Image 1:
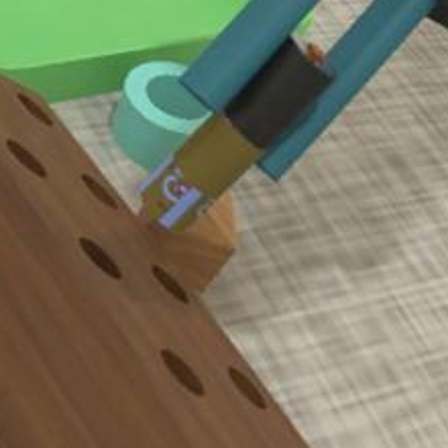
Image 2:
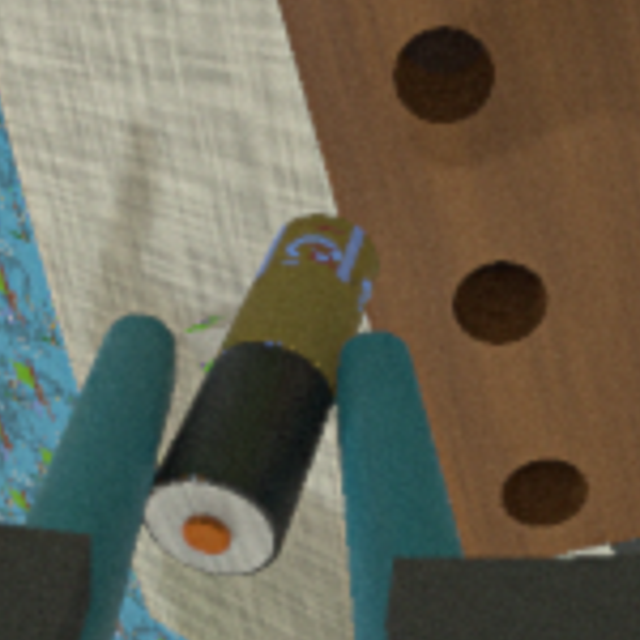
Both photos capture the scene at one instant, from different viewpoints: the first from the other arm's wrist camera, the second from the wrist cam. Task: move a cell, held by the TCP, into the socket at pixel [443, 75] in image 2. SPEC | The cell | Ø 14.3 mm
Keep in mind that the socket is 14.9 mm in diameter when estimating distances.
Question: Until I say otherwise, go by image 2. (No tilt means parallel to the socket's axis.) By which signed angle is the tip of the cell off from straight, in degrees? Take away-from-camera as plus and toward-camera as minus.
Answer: -9°
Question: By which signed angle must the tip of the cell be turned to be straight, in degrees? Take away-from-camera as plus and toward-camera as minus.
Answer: +9°
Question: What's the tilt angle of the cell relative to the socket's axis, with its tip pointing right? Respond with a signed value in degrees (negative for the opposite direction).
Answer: 6
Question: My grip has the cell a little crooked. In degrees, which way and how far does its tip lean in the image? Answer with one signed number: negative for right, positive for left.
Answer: -6°
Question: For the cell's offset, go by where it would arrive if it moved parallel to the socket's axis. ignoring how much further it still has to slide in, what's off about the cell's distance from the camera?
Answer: it's too far
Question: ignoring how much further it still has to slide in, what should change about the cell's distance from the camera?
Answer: make it closer
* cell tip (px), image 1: [162, 209]
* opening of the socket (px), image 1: [100, 258]
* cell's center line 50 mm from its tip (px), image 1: [314, 54]
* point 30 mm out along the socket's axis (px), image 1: [182, 173]
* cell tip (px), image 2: [325, 258]
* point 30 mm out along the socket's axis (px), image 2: [444, 146]
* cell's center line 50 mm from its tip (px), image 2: [208, 530]
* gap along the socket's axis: 2.47 cm
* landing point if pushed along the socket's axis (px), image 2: [341, 188]
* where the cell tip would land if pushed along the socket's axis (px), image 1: [88, 283]
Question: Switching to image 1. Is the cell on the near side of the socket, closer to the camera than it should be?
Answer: Yes
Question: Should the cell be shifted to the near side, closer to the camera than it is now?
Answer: No
